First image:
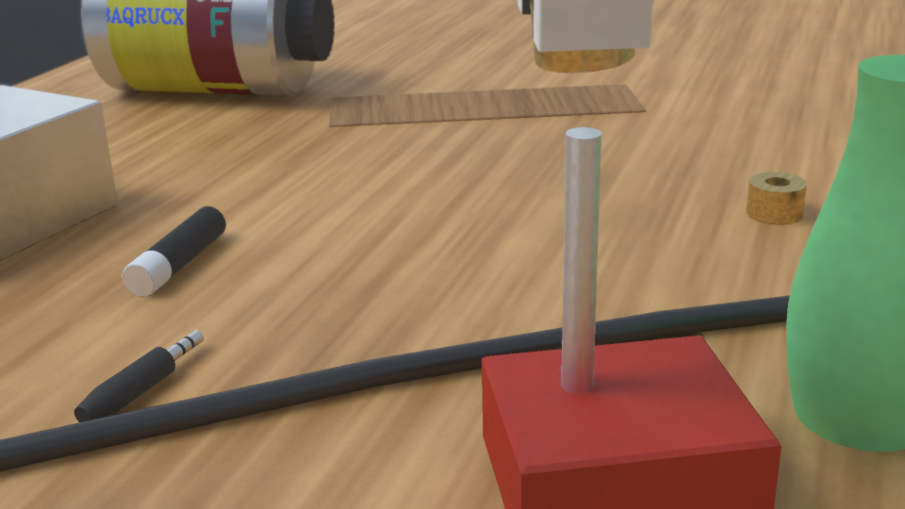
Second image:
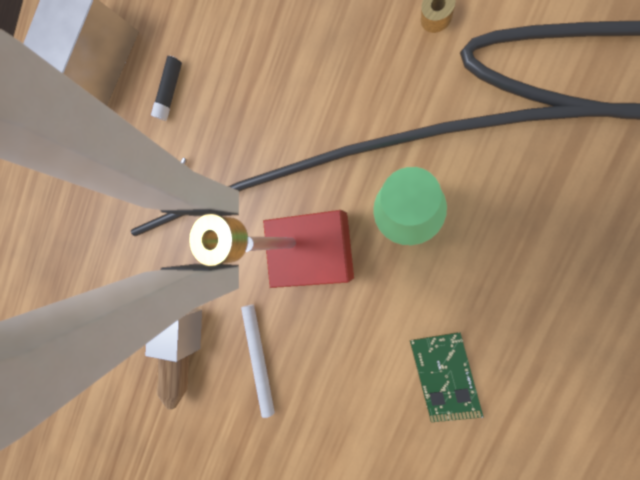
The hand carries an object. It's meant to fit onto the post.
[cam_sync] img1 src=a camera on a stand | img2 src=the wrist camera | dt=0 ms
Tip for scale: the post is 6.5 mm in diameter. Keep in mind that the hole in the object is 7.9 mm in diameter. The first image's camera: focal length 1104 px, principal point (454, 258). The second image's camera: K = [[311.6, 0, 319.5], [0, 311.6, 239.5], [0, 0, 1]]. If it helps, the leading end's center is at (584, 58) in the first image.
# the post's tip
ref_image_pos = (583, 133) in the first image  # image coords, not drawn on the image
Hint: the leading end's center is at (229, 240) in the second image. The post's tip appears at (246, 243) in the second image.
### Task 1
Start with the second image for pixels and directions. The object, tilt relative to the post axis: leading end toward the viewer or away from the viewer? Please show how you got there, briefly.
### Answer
Leading end at (229, 240)
10 mm back along its center line: (212, 239)
If it were straight, that would be at (214, 240)
The difference has a component of 2.1 px away from the viewer
At about 2.44 px/mm, that's 2.1 / 2.44 = 0.9 mm
Its tail end leans asin(0.9 / 10) = 5° that way, so its leading end points toward the viewer
Answer: toward
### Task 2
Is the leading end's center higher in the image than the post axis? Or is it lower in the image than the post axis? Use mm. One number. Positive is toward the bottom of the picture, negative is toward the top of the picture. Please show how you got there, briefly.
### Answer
Leading end at (229, 240), post at (246, 243)
Gap along the axis ≈ 13.3 mm
Pushed straight on, it lands at (246, 240)
Its miss has a component of 3.8 px toward the top of the picture
Scale that way ≈ 2.33 px/mm
Offset = 3.8 / 2.33 = 1.6 mm
Answer: -1.6
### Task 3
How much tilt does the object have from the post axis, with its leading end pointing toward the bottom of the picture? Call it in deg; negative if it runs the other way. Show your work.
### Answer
Leading end at (229, 240)
10 mm back along its center line: (212, 239)
If it were straight, that would be at (214, 240)
The difference has a component of 0.2 px toward the top of the picture
At about 2.79 px/mm, that's 0.2 / 2.79 = 0.1 mm
Its tail end leans asin(0.1 / 10) = 1° that way, so its leading end points toward the bottom of the picture
Answer: +1
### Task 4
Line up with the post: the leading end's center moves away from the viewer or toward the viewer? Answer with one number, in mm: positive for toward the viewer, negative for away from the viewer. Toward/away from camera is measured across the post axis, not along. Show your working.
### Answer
The second image: leading end at (229, 240), post at (246, 243)
The first image: leading end at (584, 58), post at (583, 133)
Let g be the gap along the axis, d the offset away from the second image's camera, and s the offset downward in the second image
s ≈ -1.6 mm
In the second image it looks 6.3 mm out along the axis: 0.48 g + 0.88 d + 0.01 s = 6.3
In the first image it looks 13.1 mm out along the axis: 0.95 g - 0.05 d - 0.32 s = 13.1
Solving: g = 13.2 mm, d = 0.0 mm
Answer: 0.0
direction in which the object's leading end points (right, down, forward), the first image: [0.11, 0.90, 0.42]
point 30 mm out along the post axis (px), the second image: (202, 244)
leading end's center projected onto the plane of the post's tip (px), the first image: (583, 130)
